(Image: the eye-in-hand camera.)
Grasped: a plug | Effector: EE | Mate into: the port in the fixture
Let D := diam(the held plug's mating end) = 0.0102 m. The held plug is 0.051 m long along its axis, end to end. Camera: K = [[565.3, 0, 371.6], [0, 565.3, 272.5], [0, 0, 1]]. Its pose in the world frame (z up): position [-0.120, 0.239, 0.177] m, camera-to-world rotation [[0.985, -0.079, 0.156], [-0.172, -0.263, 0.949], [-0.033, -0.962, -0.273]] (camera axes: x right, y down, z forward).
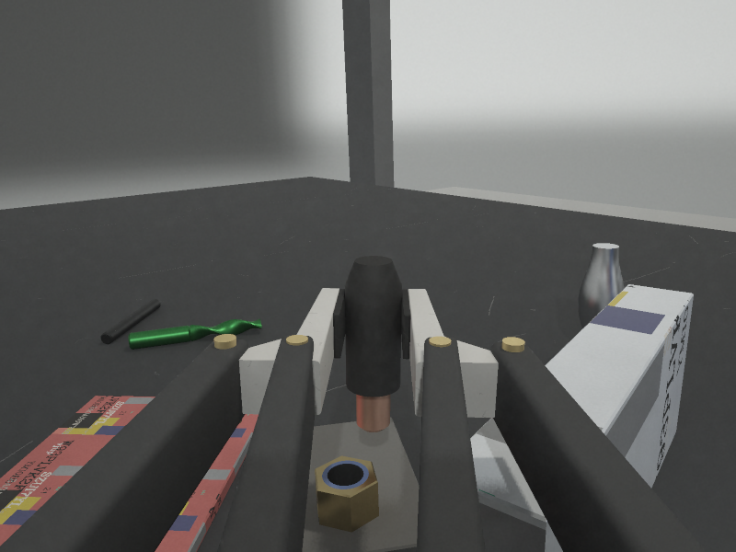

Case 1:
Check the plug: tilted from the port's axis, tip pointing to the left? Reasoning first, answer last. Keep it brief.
Tip at (373, 426)
50 mm back along its center line: (373, 265)
If it were straight, that would be at (367, 265)
The difference has a component of 6.1 px to the right
At about 3.62 px/mm, that's 6.1 / 3.62 = 1.7 mm
Its top leans asin(1.7 / 50) = 2° that way, so its tip points to the left
Answer: yes
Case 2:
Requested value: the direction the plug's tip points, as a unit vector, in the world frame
[-0.03, 0.01, -1.00]
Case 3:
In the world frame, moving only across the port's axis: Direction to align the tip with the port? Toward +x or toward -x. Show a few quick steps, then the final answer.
Move to the right ≈ -8.8 mm, along [0.99, -0.13, 0.00]
Move away from the viewer ≈ -10.7 mm, along [0.13, 0.99, 0.00]
x: -8.8 × 0.99 + -10.7 × 0.13 = -10.1 mm
Answer: -x
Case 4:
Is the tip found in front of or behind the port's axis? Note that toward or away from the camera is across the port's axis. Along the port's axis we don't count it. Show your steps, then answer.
Tip at (373, 426), port at (345, 474)
Gap along the axis ≈ 8.6 mm
Pushed straight in, it lands at (374, 451)
Its miss has a component of 21.5 px away from the viewer
Scale that way ≈ 2.01 px/mm
Offset = 21.5 / 2.01 = 10.7 mm
Answer: behind
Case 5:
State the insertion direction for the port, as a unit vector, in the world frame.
[0.00, 0.00, -1.00]
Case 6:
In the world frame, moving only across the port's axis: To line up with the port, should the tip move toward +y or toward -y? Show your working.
Move to the right ≈ -8.8 mm, along [0.99, -0.13, 0.00]
Move away from the viewer ≈ -10.7 mm, along [0.13, 0.99, 0.00]
y: -8.8 × -0.13 + -10.7 × 0.99 = -9.4 mm
Answer: -y
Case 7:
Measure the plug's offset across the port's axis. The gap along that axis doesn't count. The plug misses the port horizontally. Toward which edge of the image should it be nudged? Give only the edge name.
left
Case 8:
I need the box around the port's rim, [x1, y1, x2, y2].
[327, 463, 363, 486]
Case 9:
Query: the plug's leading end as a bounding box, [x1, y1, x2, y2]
[361, 419, 385, 432]
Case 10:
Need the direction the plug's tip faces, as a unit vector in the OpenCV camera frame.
[0.00, 0.96, 0.28]
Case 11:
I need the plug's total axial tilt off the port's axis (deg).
2
